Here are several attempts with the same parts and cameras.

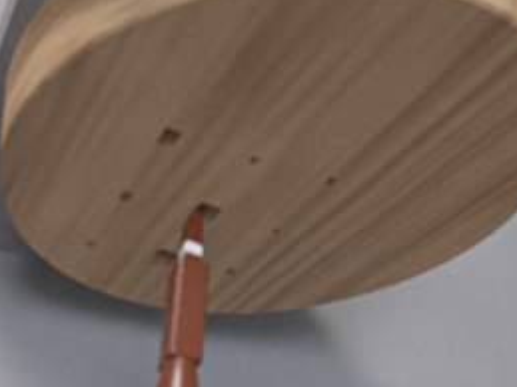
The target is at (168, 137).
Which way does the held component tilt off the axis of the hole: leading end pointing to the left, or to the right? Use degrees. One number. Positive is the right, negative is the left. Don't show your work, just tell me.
7
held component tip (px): (194, 215)
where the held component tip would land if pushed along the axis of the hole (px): (189, 139)

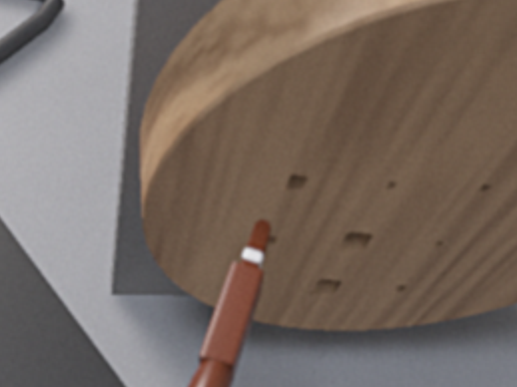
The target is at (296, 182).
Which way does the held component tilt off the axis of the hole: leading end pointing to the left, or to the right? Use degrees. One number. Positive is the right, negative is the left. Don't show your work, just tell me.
19
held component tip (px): (264, 223)
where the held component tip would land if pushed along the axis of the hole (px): (258, 170)

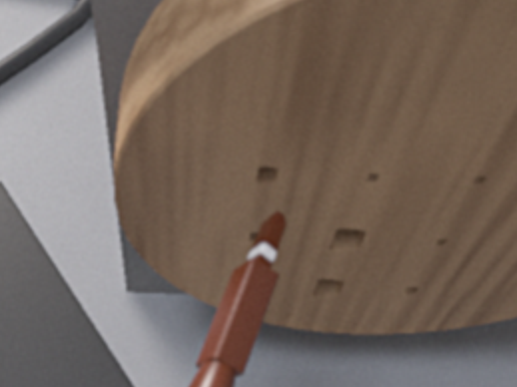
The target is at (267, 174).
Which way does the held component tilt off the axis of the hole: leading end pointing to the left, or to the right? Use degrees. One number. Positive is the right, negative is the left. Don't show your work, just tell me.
19
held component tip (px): (277, 215)
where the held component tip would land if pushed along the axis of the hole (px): (276, 170)

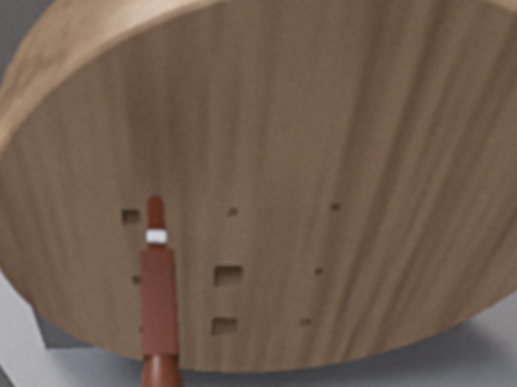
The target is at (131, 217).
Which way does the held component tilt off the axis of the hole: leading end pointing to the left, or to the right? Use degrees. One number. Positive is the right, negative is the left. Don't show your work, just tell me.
0
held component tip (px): (155, 199)
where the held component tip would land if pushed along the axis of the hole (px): (155, 187)

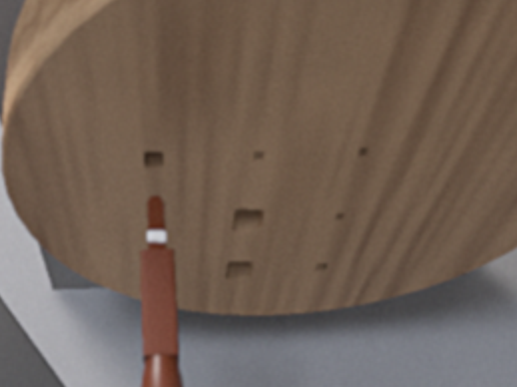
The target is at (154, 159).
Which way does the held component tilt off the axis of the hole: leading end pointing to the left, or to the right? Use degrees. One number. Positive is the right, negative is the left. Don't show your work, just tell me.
0
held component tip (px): (155, 199)
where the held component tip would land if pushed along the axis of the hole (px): (154, 159)

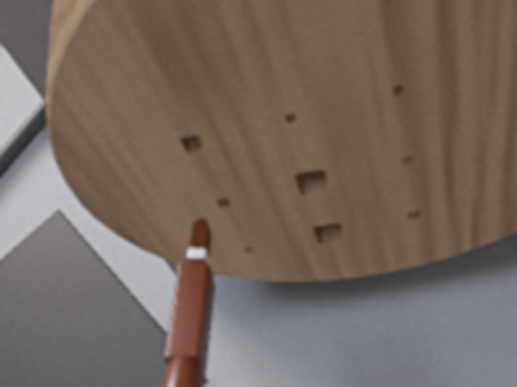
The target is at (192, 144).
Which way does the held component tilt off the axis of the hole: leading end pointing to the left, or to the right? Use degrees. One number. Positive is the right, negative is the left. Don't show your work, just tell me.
8
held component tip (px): (203, 222)
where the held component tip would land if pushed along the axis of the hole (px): (198, 155)
